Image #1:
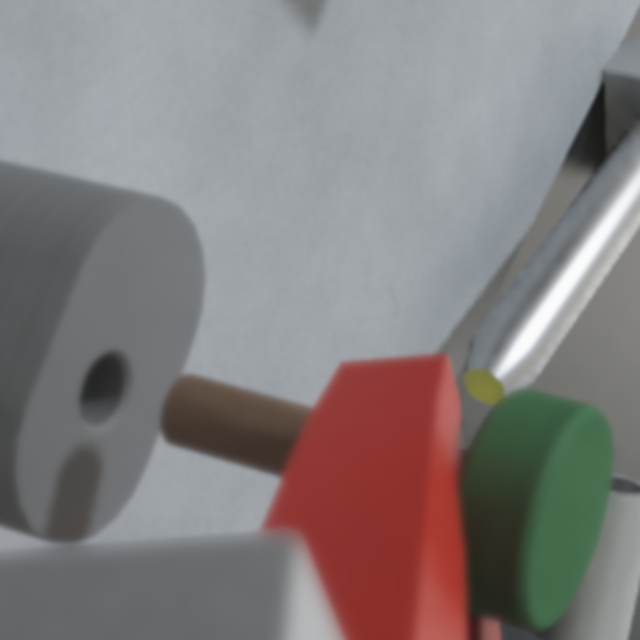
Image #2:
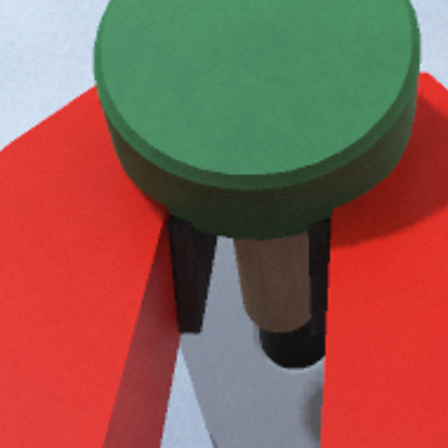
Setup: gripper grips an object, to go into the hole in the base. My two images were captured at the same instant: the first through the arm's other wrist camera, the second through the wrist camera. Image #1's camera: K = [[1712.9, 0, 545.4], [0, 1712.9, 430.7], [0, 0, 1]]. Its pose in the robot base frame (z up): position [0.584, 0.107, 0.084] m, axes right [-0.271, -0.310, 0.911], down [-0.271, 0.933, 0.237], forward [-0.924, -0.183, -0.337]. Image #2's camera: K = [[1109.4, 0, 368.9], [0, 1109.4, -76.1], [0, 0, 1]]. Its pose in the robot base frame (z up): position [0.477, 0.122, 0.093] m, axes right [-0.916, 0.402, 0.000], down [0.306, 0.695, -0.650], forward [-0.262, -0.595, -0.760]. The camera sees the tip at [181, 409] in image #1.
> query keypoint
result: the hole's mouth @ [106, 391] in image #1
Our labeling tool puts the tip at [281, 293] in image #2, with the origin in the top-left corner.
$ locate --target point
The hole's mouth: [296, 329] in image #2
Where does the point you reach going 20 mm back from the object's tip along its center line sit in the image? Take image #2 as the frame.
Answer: [269, 160]

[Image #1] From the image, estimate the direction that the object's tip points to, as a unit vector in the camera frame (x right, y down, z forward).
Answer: [-0.92, -0.25, 0.32]

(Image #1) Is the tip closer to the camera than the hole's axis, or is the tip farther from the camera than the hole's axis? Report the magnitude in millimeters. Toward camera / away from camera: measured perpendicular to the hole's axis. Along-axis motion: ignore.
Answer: 0.7 mm closer

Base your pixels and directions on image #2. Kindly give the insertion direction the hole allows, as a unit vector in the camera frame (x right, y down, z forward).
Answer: [0.00, 0.65, 0.76]

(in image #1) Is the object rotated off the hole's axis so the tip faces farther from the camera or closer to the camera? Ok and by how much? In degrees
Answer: 1 degree closer

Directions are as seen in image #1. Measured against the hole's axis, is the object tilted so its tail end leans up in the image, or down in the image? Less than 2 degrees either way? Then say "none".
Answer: none

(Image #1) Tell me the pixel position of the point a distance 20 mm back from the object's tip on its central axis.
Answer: [410, 475]

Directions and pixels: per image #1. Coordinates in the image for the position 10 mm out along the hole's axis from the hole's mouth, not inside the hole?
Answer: [212, 421]

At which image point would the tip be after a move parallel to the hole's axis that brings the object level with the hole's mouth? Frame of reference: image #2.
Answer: [287, 331]

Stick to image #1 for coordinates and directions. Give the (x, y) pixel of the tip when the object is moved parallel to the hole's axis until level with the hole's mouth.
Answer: [102, 387]
